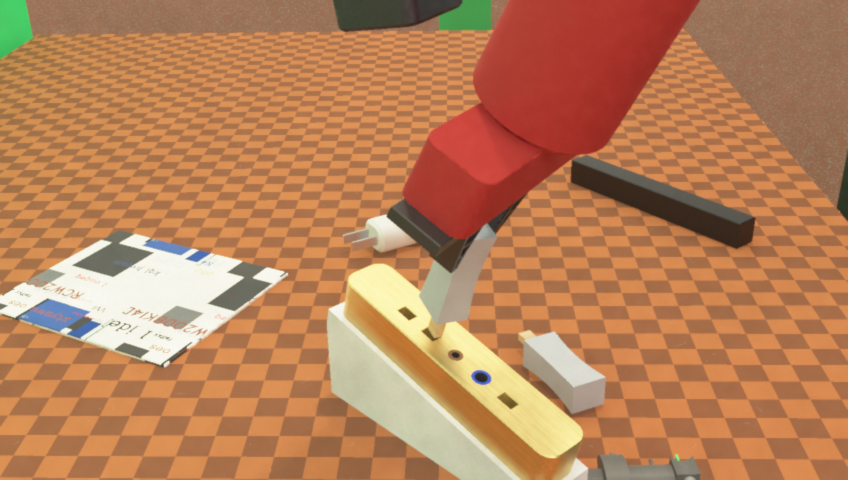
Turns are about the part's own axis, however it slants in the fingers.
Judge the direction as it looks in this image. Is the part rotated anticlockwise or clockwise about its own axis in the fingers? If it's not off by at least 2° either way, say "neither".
clockwise
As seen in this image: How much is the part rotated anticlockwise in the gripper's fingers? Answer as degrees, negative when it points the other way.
-29
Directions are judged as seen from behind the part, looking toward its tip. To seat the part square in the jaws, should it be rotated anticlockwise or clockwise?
anticlockwise
